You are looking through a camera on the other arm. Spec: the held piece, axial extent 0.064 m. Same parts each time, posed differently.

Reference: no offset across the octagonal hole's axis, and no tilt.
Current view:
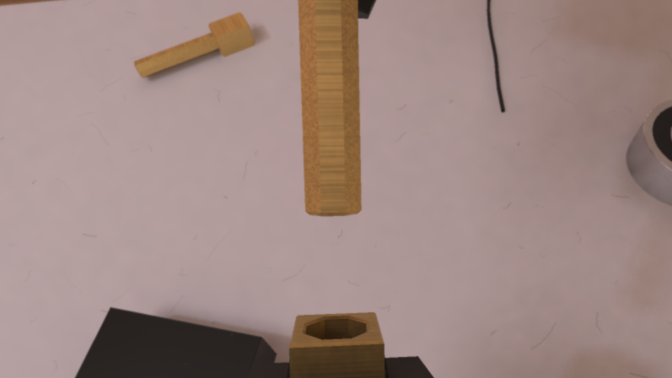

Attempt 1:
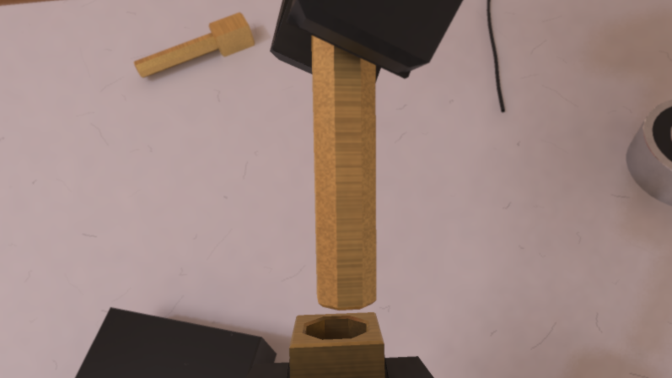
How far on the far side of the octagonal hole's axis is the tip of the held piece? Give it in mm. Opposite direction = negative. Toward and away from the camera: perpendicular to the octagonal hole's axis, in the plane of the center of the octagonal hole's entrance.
-4.9

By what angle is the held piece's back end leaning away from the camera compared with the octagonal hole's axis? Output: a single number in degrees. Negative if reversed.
-0.1

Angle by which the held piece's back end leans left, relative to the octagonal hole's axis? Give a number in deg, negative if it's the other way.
-0.6

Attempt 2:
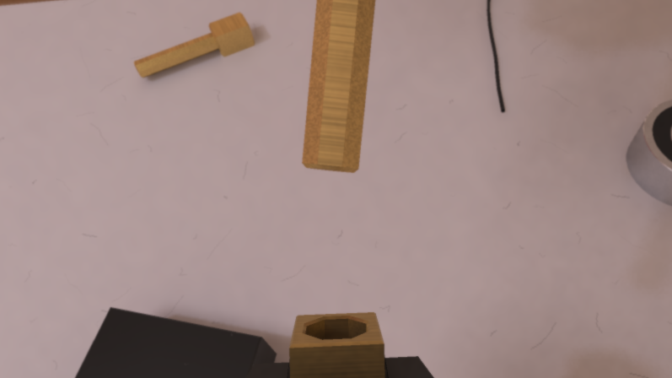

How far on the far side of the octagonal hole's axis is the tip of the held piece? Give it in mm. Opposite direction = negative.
0.0

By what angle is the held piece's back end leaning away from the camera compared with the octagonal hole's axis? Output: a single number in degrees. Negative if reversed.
2.6

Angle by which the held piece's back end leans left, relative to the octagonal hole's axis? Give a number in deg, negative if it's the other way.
-7.0

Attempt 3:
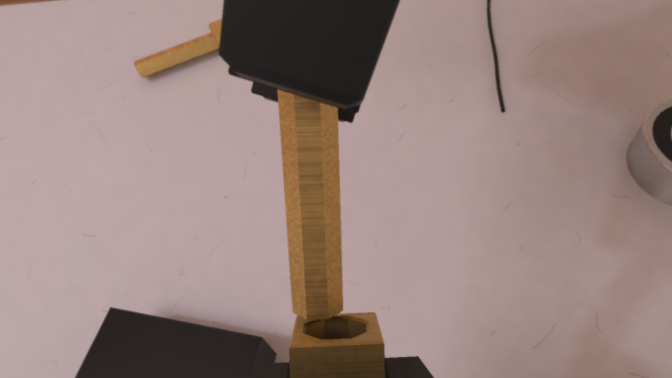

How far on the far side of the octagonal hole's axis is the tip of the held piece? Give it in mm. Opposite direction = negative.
6.4

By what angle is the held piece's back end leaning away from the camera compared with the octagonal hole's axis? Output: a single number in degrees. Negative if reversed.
-11.8

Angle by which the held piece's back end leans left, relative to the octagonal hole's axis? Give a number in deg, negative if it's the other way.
0.6

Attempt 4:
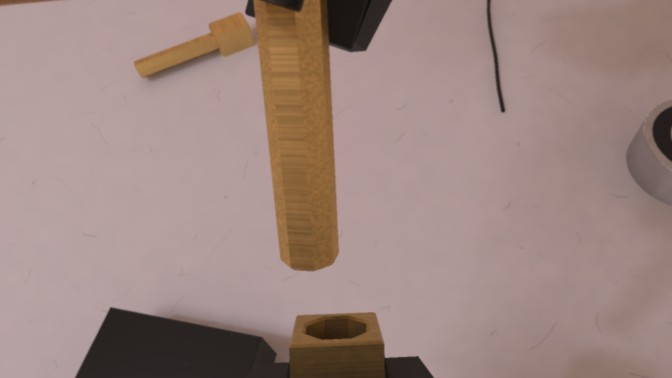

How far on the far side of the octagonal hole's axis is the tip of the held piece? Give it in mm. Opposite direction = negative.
0.5

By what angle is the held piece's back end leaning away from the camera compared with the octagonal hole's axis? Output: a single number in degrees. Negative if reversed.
-16.1

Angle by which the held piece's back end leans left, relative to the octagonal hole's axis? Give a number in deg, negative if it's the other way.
1.7

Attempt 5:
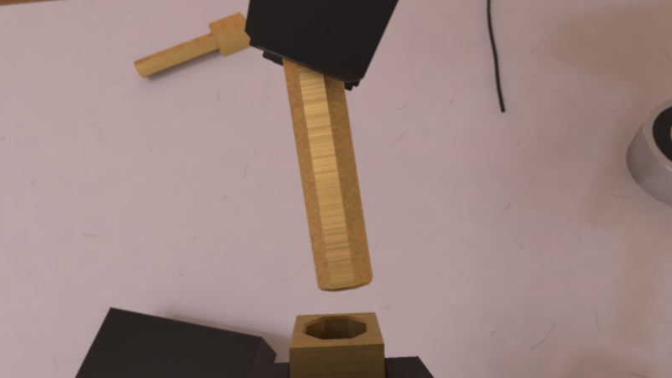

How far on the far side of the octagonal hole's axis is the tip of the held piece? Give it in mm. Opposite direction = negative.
0.1

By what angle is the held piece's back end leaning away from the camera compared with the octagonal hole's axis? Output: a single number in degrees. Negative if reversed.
5.2

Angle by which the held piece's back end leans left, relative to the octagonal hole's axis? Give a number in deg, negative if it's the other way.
7.2

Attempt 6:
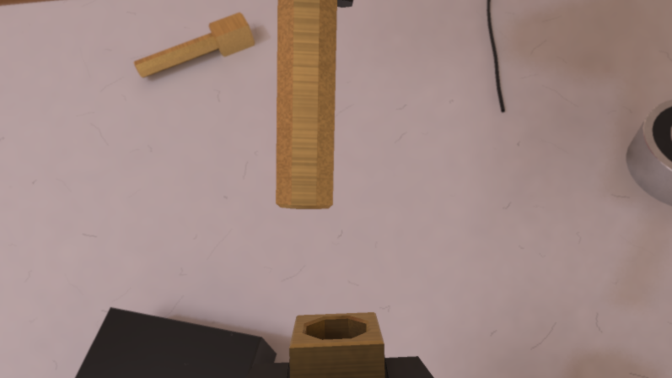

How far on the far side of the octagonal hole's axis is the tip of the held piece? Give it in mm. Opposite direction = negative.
-0.1

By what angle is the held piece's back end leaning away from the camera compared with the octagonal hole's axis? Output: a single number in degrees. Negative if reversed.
1.6

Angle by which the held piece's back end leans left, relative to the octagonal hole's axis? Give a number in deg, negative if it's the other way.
-2.7

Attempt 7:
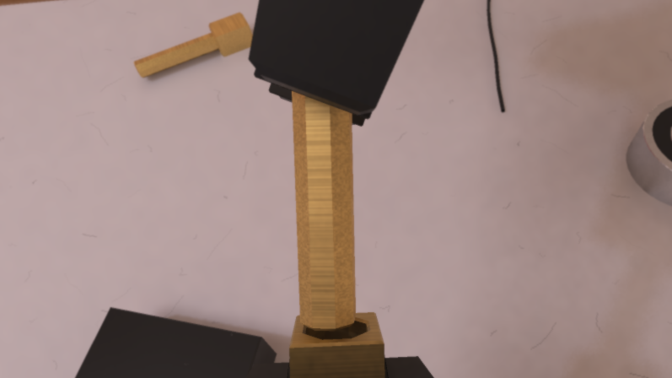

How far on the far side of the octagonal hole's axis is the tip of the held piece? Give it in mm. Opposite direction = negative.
0.7

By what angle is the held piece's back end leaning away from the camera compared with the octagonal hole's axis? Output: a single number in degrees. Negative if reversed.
0.0

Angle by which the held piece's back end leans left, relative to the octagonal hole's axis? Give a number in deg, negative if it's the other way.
0.0
